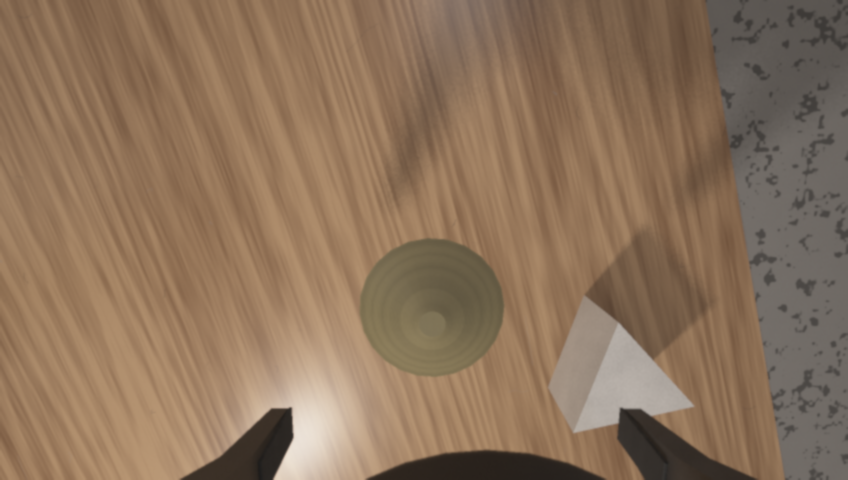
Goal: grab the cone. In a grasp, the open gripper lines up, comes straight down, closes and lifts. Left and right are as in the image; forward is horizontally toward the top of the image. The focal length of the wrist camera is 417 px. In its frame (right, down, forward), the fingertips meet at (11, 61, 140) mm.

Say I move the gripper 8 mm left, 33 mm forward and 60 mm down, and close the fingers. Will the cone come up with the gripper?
No.
